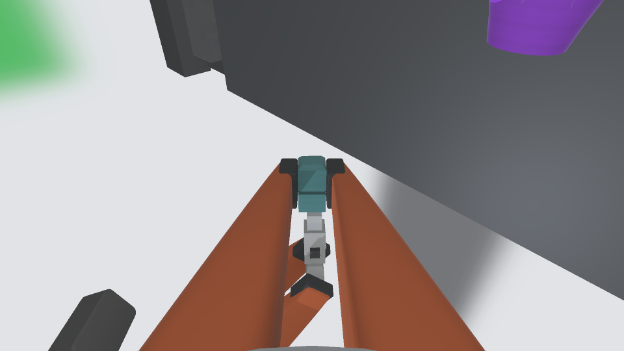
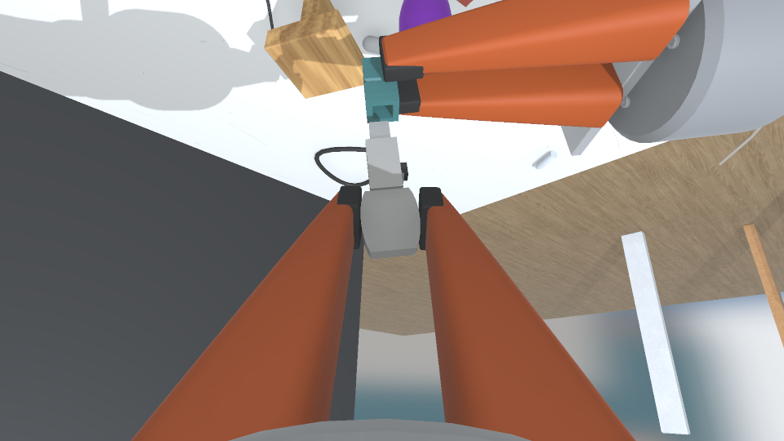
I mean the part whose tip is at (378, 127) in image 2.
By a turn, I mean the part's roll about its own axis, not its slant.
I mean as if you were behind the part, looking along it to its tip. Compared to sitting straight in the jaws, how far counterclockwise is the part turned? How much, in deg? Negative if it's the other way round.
-1
